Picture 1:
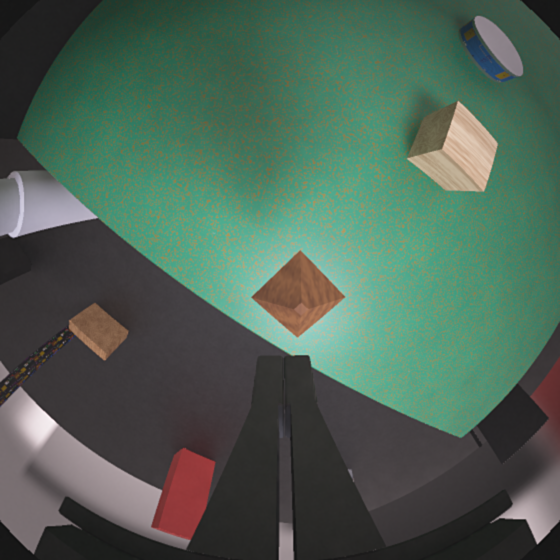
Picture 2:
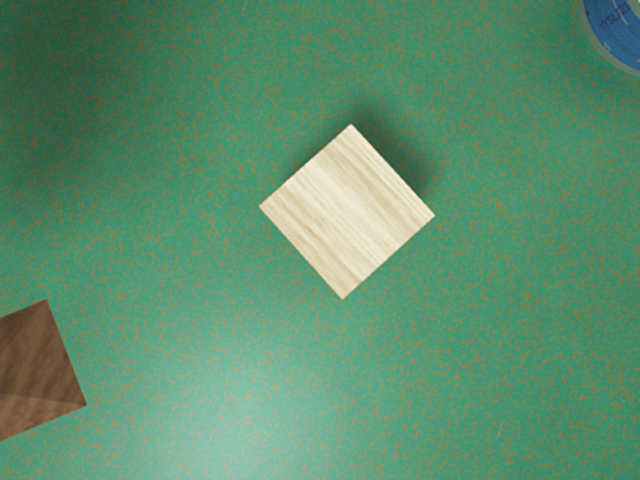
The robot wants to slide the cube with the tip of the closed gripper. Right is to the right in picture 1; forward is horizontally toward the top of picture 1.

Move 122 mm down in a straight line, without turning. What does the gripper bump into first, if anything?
The wooden pyramid
